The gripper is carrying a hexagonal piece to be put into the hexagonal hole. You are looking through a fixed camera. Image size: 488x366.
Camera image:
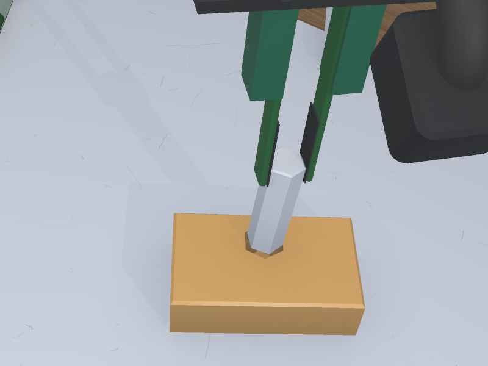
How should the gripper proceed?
Tilt the hexagonal piece's top 4 deg to the left, pivoting on its leading end. Turn it 11 deg clockwise, as seen from its top. Then push it straight in.
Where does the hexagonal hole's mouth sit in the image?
(264, 241)
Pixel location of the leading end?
(264, 240)
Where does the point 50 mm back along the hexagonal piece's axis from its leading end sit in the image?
(282, 176)
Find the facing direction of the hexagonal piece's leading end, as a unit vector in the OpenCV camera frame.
[-0.15, 0.66, 0.74]
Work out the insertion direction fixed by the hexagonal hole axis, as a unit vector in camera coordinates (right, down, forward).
[-0.08, 0.66, 0.74]
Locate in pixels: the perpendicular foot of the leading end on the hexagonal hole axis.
(264, 240)
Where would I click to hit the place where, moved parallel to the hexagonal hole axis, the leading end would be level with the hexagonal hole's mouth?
(264, 241)
